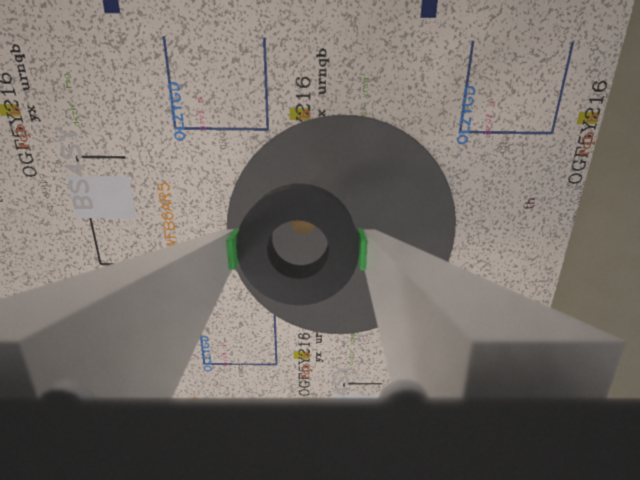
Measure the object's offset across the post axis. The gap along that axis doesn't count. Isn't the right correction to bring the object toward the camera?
Yes
